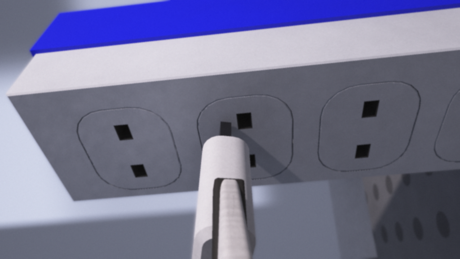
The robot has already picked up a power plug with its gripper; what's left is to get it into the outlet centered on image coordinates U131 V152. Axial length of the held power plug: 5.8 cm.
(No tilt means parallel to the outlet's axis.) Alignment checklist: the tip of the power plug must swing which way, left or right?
left
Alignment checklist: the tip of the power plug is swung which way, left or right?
right
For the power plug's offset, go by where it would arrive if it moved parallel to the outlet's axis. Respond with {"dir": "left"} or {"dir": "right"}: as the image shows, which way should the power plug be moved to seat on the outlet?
{"dir": "left"}
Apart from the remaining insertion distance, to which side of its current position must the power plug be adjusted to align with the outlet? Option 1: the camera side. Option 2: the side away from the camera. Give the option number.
2
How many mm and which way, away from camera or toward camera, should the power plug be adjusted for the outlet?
9.1 mm away from the camera.
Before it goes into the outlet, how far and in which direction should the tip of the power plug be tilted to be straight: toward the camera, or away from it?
6° toward the camera
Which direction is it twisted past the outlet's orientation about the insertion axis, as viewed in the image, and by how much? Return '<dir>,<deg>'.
clockwise,13
